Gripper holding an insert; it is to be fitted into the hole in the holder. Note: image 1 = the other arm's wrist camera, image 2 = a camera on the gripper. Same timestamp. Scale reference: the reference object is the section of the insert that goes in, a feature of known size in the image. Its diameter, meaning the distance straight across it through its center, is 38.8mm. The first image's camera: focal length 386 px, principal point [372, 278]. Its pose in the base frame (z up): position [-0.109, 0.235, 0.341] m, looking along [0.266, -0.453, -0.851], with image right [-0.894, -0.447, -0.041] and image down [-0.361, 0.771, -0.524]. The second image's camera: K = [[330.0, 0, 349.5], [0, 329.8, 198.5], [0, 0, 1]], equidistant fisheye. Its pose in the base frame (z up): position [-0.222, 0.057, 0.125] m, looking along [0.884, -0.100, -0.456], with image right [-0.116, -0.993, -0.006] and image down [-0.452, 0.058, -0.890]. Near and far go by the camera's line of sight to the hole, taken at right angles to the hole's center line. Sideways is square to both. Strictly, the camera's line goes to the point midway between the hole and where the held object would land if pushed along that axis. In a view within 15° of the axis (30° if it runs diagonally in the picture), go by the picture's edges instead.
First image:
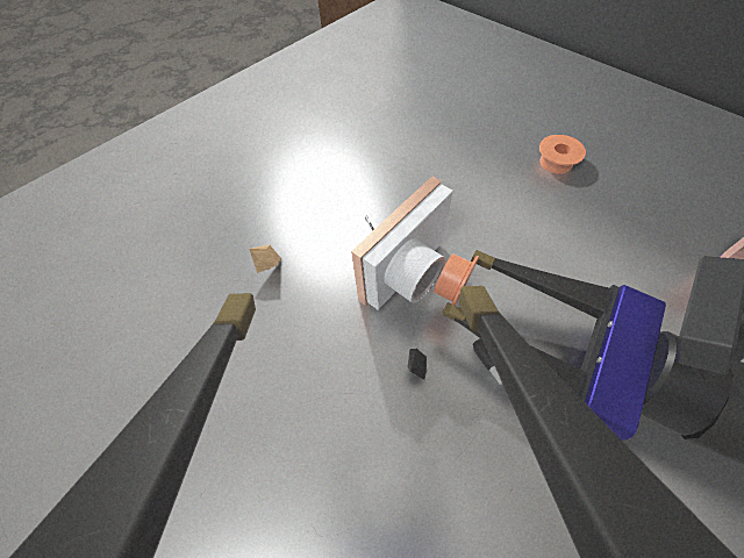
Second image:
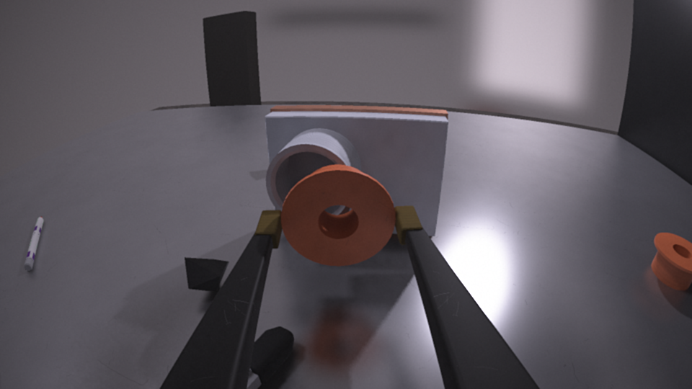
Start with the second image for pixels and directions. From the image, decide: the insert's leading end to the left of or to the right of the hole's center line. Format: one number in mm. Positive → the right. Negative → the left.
16.0
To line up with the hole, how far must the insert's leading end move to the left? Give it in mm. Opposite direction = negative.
16.0
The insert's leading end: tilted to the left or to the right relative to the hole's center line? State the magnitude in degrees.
11° left
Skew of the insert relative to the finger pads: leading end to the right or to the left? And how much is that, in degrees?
0°
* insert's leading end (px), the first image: [443, 273]
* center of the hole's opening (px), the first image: [428, 280]
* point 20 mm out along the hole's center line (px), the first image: [447, 293]
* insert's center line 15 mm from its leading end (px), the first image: [459, 280]
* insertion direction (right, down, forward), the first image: [-0.75, -0.55, 0.37]
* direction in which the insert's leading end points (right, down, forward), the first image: [-0.86, -0.44, 0.26]
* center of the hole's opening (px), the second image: [308, 188]
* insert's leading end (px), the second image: [337, 199]
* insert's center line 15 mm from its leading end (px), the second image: [338, 215]
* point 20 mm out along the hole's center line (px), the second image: [298, 205]
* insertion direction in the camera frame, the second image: [0.14, -0.45, 0.88]
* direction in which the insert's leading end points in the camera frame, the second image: [-0.05, -0.50, 0.87]
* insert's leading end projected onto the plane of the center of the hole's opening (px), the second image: [339, 195]
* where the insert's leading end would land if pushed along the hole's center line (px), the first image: [439, 270]
